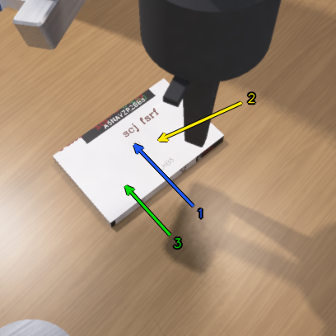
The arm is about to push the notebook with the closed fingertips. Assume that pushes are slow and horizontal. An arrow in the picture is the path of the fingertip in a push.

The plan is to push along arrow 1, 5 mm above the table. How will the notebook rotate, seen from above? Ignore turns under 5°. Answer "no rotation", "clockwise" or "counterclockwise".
no rotation
